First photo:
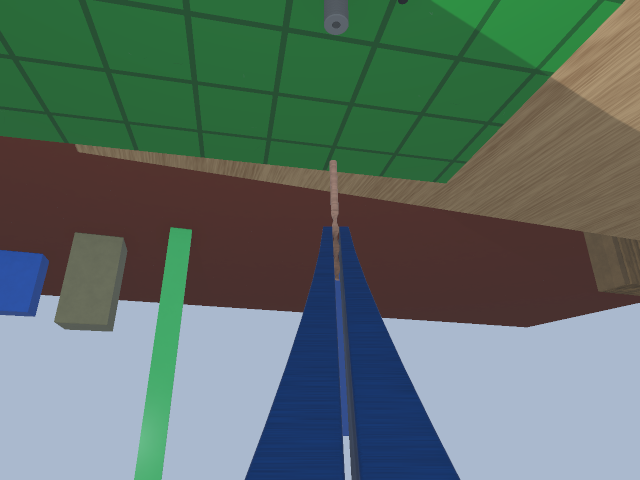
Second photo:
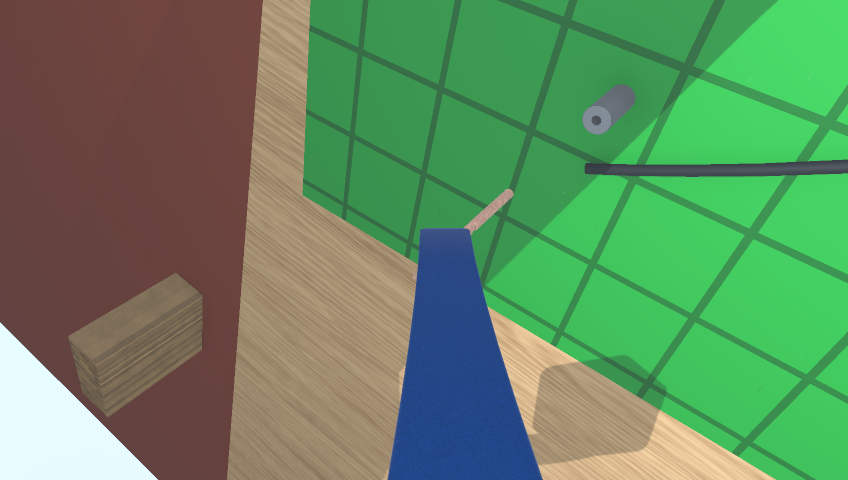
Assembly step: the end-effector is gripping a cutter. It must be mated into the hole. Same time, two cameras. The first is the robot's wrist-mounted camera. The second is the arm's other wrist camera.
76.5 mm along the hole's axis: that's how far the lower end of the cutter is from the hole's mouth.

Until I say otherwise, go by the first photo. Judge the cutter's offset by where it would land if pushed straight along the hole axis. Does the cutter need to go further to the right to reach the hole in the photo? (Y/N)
Y

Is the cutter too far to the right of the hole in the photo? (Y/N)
N

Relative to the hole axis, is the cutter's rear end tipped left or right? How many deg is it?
right, 1°

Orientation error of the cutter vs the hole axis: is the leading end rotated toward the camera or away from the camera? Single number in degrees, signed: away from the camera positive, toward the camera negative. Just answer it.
0
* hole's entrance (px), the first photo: [336, 25]
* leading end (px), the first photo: [333, 161]
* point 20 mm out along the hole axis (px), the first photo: [336, 57]
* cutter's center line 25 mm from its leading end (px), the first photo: [334, 216]
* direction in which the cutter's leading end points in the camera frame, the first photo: [-0.02, -0.93, 0.37]
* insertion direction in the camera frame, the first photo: [0.00, -0.93, 0.37]
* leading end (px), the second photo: [509, 192]
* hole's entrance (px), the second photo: [596, 120]
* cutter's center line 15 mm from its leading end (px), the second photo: [486, 214]
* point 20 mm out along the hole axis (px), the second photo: [577, 137]
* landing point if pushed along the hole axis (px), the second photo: [597, 115]
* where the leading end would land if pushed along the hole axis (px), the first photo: [331, 25]

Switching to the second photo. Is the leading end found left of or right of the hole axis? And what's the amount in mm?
right, 0.1 mm
